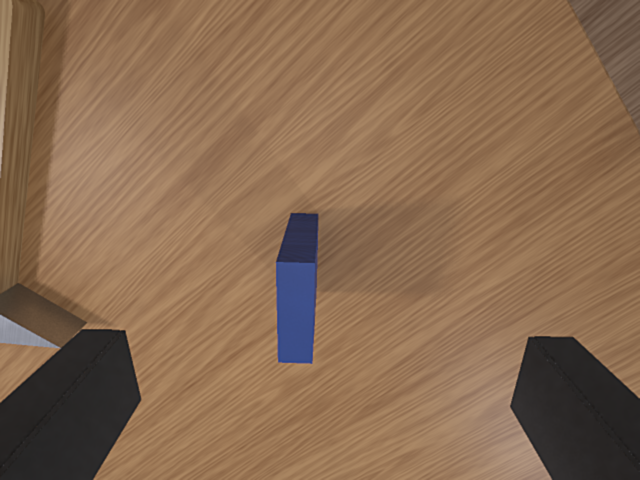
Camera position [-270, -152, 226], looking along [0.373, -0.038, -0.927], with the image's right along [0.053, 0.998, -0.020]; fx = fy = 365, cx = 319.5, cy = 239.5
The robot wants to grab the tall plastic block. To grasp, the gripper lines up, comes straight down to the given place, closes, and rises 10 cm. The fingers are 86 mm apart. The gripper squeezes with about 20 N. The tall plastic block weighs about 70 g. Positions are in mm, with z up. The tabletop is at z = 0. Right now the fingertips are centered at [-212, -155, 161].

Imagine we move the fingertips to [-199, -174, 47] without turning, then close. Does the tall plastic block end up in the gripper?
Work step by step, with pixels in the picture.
Open fingertips: [212, 238] and [373, 240]
Their height above the table: 47 mm
Way in: clear.
The fingers overlap it by 28 mm from their tips.
Width at the pads: 18 mm
Once gripped, the pads press on it head-on.
Weight: about 70 g
Center of mass: [300, 279], 26 mm horizontally from the middle of where it's gripped
The pads can hold that.
Answer: Yes
